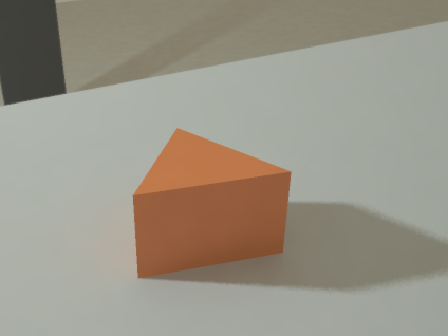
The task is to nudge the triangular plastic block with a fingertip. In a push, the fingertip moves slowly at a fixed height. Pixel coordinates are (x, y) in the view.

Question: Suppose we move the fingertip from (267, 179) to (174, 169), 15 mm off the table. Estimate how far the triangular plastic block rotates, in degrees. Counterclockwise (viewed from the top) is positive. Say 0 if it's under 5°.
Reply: 16

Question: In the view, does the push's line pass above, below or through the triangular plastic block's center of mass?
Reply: Above it

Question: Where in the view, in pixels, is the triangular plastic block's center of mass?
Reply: (199, 202)
